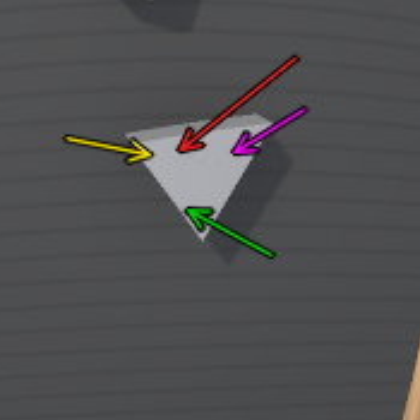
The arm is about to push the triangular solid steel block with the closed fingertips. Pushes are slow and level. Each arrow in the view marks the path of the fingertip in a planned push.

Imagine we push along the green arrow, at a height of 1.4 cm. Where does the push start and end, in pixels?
From [271, 255] to [189, 210]

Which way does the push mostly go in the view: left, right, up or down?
left

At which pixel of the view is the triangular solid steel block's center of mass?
[197, 162]

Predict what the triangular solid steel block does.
It slides, and turns clockwise by about 30° (seen from above).
